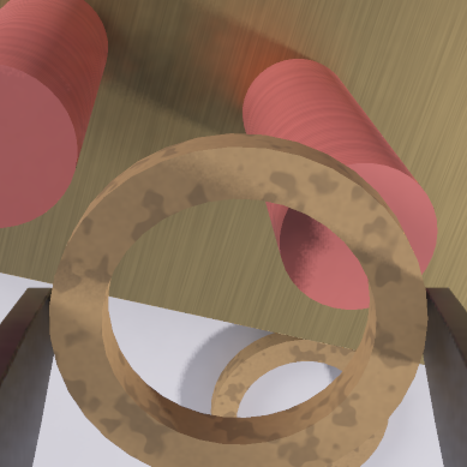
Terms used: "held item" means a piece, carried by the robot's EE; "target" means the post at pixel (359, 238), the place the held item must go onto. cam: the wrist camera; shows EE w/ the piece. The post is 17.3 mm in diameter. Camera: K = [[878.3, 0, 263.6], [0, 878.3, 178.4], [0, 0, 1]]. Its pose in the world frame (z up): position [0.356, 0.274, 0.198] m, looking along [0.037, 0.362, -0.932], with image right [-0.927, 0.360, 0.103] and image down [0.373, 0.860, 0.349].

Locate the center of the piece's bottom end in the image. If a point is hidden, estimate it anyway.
(239, 305)
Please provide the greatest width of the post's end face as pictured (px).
160 px
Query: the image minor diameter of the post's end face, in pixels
142 px
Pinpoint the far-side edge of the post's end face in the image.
(378, 305)
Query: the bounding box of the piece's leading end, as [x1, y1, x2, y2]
[60, 133, 418, 456]
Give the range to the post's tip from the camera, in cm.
9.5 cm
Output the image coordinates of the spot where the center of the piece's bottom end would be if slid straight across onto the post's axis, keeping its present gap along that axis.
(369, 259)
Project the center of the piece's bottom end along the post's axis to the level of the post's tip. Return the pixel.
(235, 282)
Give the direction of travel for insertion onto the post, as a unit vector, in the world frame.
[0.00, 0.00, -1.00]
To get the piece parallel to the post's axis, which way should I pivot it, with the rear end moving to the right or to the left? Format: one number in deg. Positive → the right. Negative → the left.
3.8
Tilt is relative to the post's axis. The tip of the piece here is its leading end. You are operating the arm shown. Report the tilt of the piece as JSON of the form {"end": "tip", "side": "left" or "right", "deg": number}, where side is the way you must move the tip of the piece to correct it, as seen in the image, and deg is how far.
{"end": "tip", "side": "left", "deg": 3.8}
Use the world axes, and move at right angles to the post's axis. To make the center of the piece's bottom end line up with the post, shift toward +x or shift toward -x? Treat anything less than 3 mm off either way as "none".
-x
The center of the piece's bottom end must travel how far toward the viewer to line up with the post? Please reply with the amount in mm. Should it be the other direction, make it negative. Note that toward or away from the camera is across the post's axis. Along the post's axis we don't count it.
0.6
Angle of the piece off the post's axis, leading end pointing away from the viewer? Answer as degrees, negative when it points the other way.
3.0
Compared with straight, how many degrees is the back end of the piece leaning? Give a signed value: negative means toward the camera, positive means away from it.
-3.0°
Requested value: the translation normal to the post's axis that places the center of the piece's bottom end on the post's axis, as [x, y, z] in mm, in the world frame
[-14.1, 0.6, 0.0]
